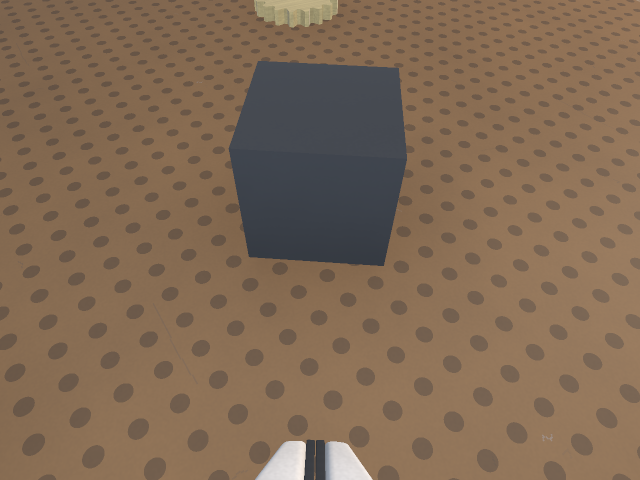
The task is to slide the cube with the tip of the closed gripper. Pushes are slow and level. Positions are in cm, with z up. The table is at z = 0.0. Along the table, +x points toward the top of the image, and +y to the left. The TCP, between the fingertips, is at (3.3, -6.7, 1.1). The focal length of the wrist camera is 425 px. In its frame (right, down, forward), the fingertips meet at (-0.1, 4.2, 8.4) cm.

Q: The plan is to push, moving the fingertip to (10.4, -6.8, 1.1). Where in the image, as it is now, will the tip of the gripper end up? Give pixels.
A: (319, 197)

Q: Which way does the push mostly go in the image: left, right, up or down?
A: up

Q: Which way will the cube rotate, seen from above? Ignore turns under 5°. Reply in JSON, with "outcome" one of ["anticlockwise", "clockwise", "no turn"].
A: {"outcome": "no turn"}
